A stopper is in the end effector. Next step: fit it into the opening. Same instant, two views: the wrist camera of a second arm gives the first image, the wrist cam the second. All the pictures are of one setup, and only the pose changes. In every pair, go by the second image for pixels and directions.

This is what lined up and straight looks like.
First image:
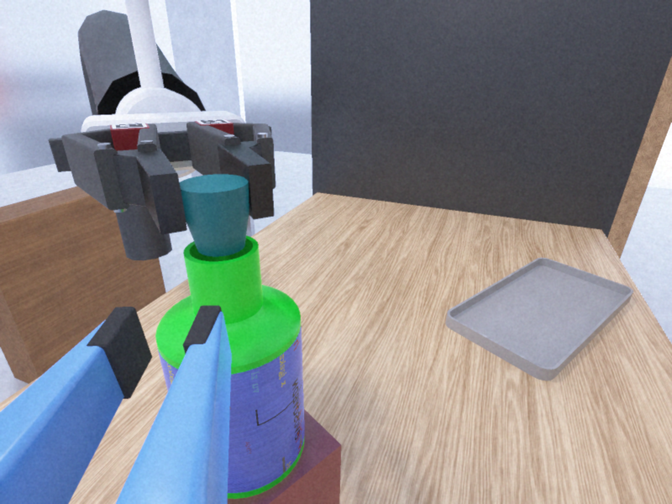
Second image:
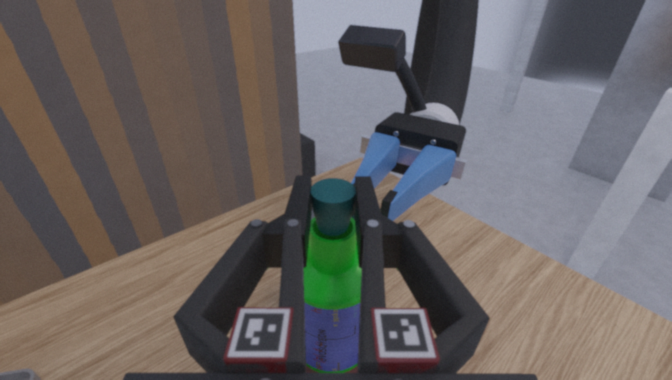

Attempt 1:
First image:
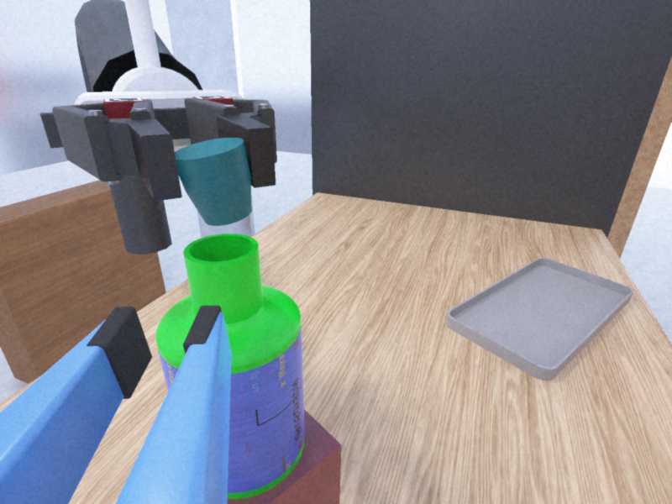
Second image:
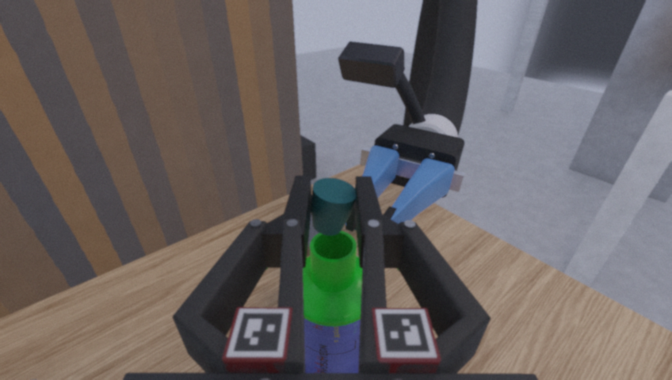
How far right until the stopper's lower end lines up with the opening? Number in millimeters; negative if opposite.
3.4

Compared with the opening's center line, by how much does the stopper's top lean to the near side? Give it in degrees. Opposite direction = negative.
0

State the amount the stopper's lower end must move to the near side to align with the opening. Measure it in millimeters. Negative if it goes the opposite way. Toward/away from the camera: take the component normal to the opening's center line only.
2.1
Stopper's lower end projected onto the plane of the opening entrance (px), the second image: (327, 242)

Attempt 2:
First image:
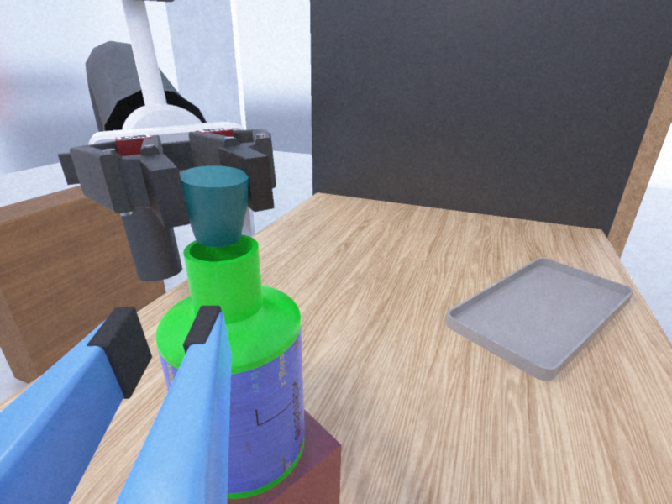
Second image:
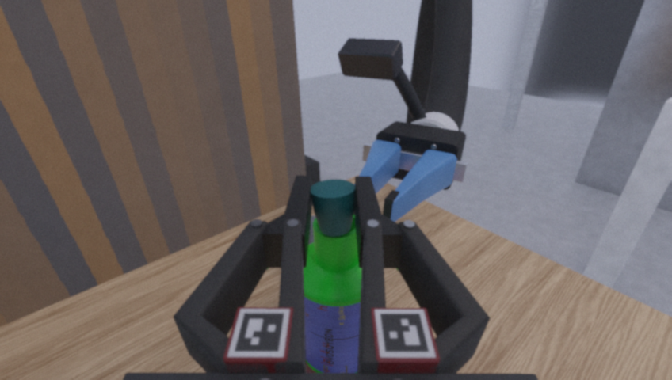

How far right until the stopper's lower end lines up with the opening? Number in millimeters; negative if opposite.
0.7

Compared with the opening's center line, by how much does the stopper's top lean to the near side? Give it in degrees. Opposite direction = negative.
-5

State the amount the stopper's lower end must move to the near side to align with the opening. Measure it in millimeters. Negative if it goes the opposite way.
-6.8
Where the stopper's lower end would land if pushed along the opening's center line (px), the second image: (335, 230)

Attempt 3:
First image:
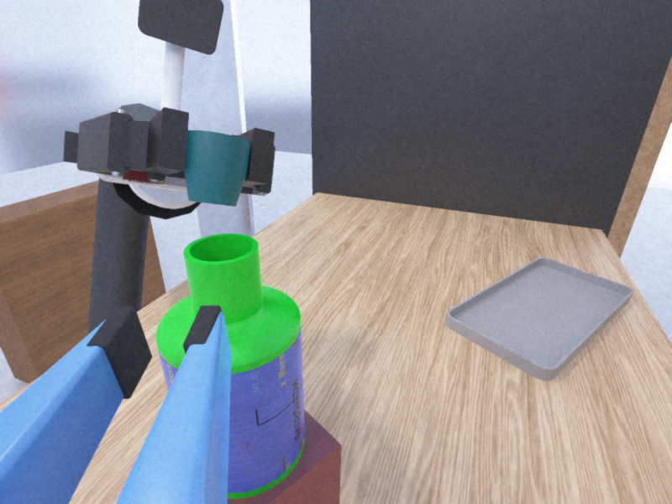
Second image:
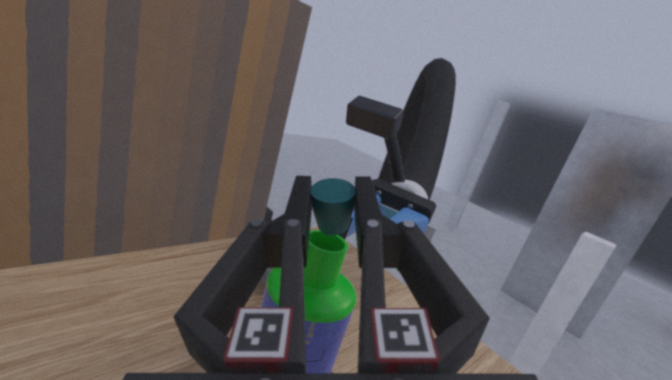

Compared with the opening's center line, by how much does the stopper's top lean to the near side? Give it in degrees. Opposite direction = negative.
17

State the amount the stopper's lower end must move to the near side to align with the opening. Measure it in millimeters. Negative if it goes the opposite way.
-8.5
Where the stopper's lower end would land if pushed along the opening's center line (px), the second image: (326, 247)

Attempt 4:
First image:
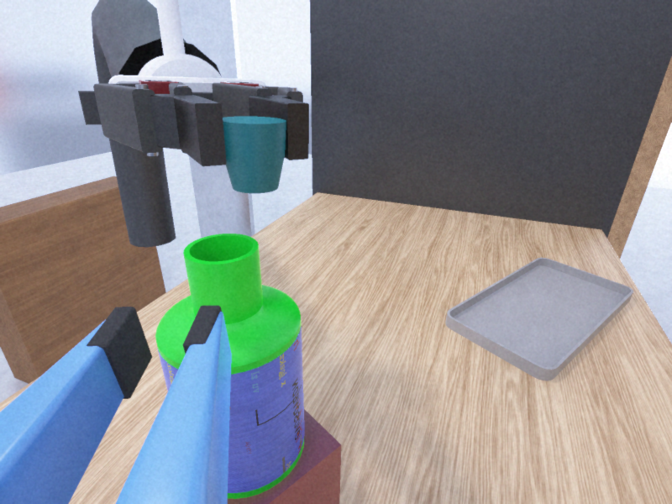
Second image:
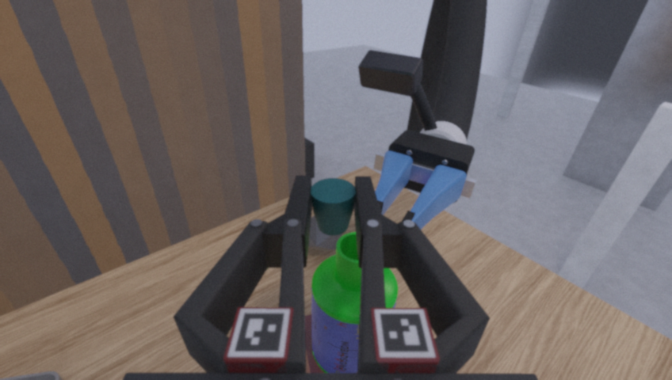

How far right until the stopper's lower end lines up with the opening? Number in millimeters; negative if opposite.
15.8

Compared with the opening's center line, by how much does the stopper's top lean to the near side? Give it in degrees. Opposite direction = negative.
0

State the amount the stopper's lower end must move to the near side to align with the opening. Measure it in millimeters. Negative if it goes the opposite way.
-5.7
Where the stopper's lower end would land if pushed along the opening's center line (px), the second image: (332, 251)
